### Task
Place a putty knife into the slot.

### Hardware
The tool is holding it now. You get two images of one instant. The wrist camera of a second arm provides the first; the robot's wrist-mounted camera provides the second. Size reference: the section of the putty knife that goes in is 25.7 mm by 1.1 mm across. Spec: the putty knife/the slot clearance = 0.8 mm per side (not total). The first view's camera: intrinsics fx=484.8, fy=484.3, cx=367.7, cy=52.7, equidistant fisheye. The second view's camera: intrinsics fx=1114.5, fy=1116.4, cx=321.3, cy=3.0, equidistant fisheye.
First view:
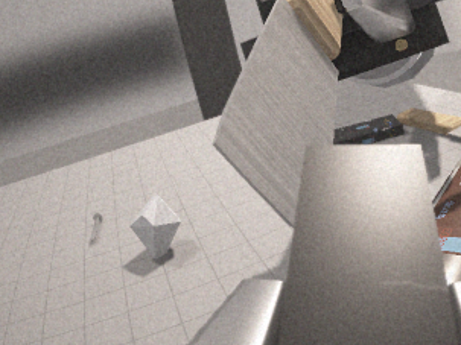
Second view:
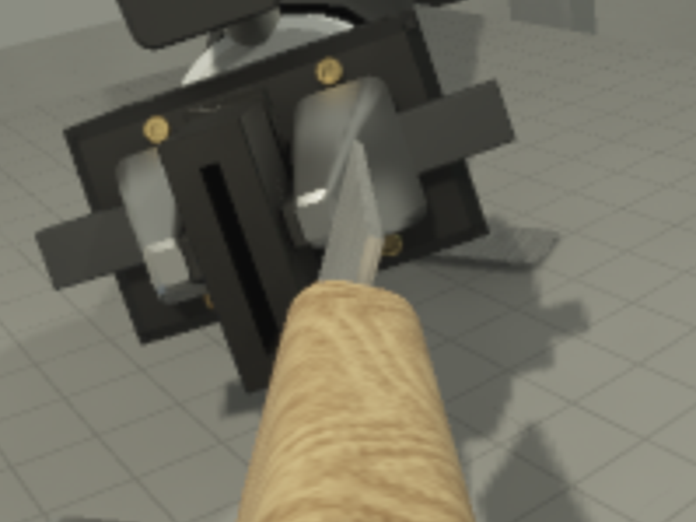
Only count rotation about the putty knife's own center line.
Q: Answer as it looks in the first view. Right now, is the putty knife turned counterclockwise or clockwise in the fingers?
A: Counterclockwise
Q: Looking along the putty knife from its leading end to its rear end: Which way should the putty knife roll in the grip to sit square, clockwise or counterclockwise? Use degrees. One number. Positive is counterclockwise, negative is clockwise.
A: -11.8
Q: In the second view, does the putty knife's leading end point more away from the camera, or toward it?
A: Away
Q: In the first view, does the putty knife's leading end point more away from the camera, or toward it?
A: Toward
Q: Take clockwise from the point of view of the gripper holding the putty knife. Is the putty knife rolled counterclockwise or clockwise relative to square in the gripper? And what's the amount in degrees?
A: Clockwise, 11.8°
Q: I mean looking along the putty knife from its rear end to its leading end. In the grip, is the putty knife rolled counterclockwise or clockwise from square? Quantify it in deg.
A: Clockwise, 11.8°
